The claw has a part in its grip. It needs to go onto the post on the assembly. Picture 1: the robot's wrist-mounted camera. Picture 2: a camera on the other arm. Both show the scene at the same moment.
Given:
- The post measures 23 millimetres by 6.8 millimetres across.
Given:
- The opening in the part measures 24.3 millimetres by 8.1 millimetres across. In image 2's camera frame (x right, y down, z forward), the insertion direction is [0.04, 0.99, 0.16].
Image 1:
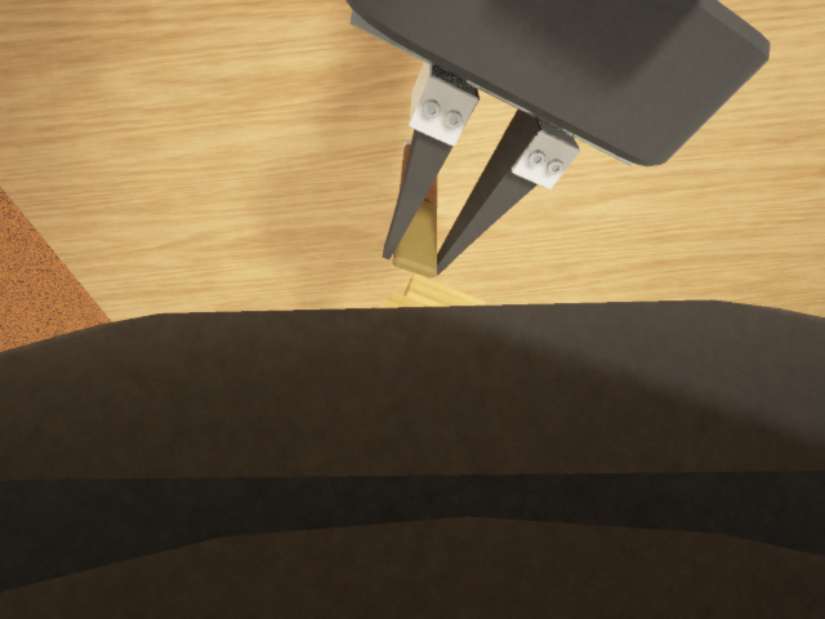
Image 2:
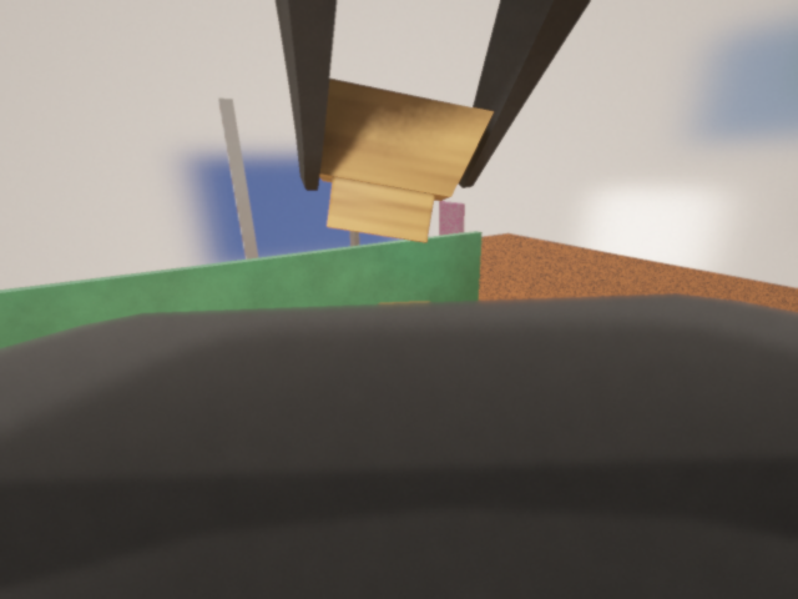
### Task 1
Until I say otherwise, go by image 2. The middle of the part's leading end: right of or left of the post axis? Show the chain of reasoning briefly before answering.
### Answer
Leading end at (377, 235), post at (404, 302)
Gap along the axis ≈ 25.5 mm
Pushed straight on, it lands at (380, 309)
Its miss has a component of 23.9 px left
Scale that way ≈ 2.74 px/mm
Offset = 23.9 / 2.74 = 8.7 mm
So: left
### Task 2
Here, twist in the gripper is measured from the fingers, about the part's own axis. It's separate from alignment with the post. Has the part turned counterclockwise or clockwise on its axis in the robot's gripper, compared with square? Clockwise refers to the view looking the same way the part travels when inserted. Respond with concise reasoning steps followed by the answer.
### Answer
Across its leading end, its midline runs from (329, 227) to (423, 242)
Square in the fingers, that would run from (330, 227) to (418, 241)
So it's rolled about 20° clockwise
So: clockwise
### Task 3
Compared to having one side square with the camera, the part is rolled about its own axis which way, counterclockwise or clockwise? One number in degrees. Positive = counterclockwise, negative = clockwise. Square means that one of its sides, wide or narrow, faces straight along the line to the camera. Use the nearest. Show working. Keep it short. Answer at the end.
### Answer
Across its leading end, its midline runs from (329, 227) to (423, 242)
Square to the camera, that would run from (329, 227) to (424, 242)
So it's rolled about 2° counterclockwise
So: 2
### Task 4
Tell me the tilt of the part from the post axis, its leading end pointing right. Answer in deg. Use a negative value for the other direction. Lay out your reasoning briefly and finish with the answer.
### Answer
Leading end at (377, 235)
30 mm back along its center line: (390, 141)
If it were straight, that would be at (372, 140)
The difference has a component of 17.9 px right
At about 3.11 px/mm, that's 17.9 / 3.11 = 5.8 mm
Its tail end leans asin(5.8 / 30) = 11° that way, so its leading end points left
So: -11
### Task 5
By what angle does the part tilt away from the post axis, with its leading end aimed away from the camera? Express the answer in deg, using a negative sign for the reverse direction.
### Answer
1
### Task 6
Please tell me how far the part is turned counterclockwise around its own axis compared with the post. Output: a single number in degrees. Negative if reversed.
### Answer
5
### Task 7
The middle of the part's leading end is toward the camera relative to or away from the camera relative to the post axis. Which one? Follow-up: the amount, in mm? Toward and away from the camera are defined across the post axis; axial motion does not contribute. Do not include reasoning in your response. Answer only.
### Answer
12.2 mm toward
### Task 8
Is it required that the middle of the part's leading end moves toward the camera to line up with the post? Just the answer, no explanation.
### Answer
no
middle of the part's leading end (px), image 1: (443, 299)
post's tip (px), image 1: (415, 270)
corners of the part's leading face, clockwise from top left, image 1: (413, 272), (486, 301), (470, 324), (402, 297)
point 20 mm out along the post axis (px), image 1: (413, 301)
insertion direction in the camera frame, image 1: [0.04, -0.77, 0.64]
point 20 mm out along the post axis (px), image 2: (402, 249)
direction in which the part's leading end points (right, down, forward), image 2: [-0.16, 0.97, 0.17]
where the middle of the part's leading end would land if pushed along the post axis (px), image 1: (442, 258)
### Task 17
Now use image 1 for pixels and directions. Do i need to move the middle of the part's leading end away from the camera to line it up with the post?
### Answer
yes
